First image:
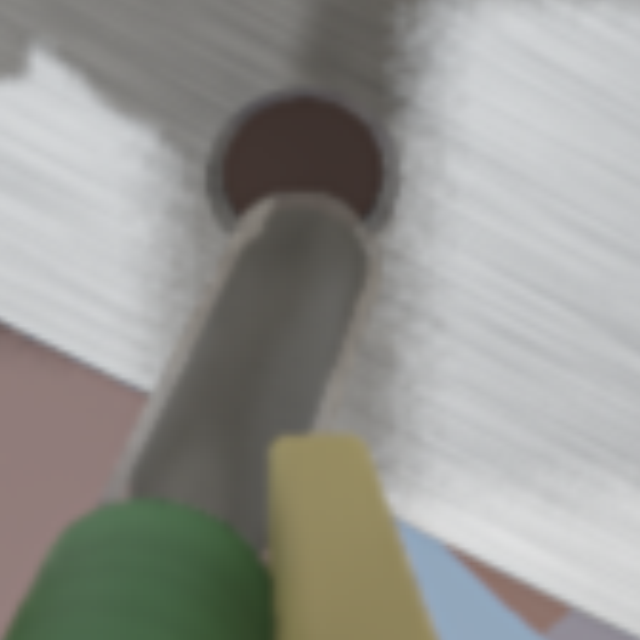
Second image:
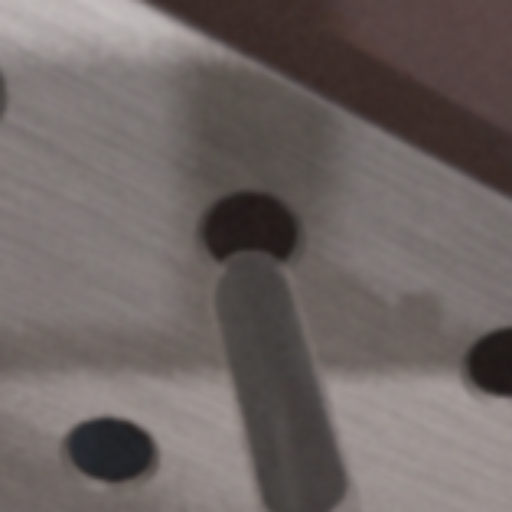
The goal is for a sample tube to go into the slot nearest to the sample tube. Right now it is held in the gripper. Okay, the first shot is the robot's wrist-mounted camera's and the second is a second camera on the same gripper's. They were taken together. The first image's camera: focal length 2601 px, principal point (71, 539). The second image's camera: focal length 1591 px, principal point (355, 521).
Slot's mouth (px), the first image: (303, 179)
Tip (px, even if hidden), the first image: (306, 259)
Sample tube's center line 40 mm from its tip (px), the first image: (170, 582)
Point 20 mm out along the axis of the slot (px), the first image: (308, 310)
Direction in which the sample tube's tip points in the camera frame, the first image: [0.23, -0.45, 0.86]
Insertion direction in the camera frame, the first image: [0.07, -0.48, 0.88]
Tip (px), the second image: (248, 285)
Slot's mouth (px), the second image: (250, 240)
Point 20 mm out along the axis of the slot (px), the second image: (248, 351)
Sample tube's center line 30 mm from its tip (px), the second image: (302, 481)
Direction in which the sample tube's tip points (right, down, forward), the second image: [-0.20, -0.67, 0.71]
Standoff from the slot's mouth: 10.2 mm
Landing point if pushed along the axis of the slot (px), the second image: (249, 231)
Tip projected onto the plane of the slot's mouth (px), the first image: (304, 196)
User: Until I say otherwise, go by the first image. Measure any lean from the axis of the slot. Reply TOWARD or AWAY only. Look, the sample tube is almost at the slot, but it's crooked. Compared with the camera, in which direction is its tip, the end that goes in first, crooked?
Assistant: AWAY
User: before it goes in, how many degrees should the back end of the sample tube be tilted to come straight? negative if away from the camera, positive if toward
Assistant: -1.7°
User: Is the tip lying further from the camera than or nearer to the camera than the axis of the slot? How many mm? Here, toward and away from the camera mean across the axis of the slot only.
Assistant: Further, 1.1 mm
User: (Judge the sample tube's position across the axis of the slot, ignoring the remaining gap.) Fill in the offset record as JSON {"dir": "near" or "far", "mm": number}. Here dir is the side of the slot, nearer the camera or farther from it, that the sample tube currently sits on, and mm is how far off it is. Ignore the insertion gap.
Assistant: {"dir": "far", "mm": 1.1}
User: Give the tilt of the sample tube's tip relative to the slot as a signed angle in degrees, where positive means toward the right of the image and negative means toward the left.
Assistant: +9.3°
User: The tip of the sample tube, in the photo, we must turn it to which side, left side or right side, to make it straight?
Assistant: left
